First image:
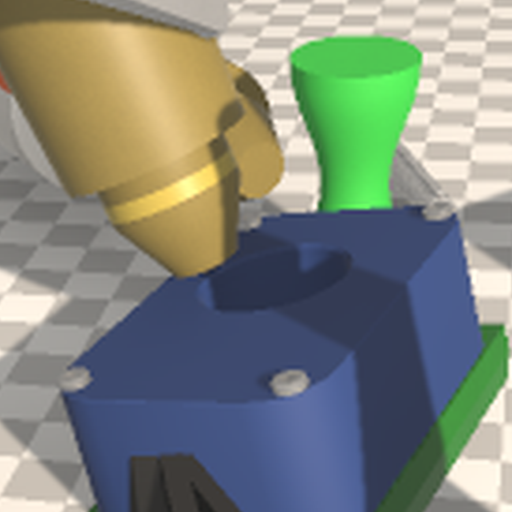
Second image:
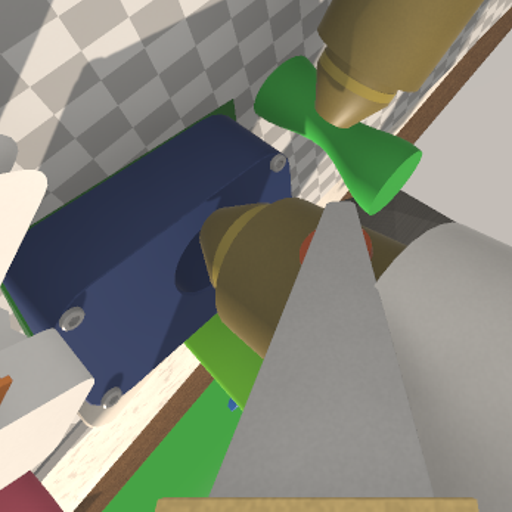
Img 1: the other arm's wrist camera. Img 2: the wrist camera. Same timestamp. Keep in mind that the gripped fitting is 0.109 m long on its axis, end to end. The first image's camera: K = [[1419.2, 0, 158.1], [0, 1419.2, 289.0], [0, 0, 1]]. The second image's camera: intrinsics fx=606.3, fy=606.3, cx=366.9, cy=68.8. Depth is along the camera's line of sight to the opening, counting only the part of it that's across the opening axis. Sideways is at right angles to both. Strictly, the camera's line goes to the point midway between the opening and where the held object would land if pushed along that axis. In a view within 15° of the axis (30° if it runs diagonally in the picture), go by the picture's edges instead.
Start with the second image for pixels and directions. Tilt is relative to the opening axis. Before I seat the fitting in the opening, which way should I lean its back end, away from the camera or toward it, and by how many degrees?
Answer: Away from the camera, by 11 degrees.

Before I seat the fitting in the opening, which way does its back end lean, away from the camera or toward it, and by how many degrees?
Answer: Toward the camera, by 11 degrees.

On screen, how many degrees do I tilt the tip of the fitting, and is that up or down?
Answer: 5°, up

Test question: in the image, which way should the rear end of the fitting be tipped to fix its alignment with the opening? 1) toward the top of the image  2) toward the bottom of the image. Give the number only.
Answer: 2

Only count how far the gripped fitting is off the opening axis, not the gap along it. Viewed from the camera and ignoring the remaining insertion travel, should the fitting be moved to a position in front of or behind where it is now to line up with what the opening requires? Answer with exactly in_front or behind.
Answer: behind

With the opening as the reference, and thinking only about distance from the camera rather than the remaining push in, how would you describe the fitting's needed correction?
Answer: Further from the camera
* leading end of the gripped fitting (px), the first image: [206, 262]
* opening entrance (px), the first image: [273, 276]
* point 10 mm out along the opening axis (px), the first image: [261, 226]
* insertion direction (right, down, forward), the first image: [0.26, 0.90, 0.35]
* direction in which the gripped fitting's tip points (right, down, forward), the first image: [0.42, 0.88, 0.23]
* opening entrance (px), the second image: [216, 252]
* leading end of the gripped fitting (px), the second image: [218, 229]
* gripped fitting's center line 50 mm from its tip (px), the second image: [353, 315]
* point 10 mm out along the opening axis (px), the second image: [239, 271]
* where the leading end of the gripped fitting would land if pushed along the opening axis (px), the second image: [211, 222]
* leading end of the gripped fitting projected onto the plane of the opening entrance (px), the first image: [210, 278]
